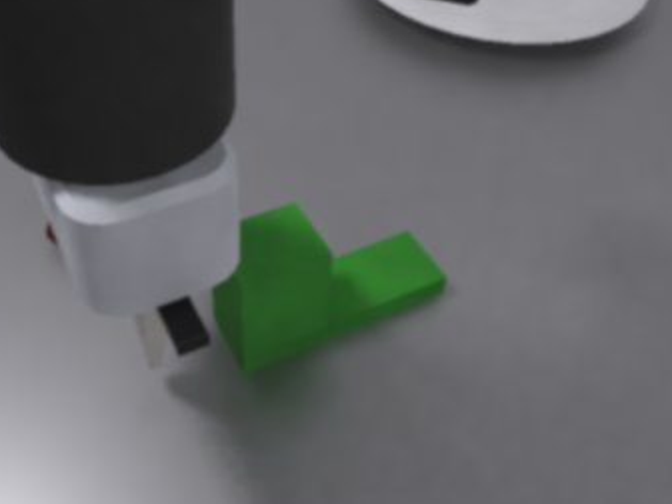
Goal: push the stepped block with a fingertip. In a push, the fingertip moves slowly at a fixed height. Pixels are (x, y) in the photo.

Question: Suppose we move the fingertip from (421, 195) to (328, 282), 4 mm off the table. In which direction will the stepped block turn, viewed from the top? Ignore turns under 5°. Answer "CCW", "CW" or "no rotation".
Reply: CW
